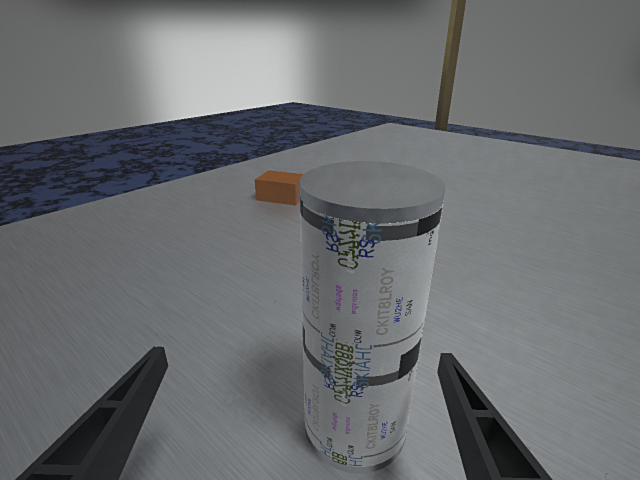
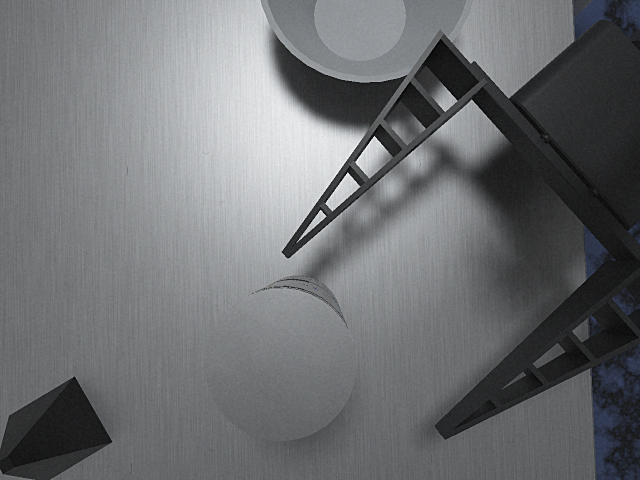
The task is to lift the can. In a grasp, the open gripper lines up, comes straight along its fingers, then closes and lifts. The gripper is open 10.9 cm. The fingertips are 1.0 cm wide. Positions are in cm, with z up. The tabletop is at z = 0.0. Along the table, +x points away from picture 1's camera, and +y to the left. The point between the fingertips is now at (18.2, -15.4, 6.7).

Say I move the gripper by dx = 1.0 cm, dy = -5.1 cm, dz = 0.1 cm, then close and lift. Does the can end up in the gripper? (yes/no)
no
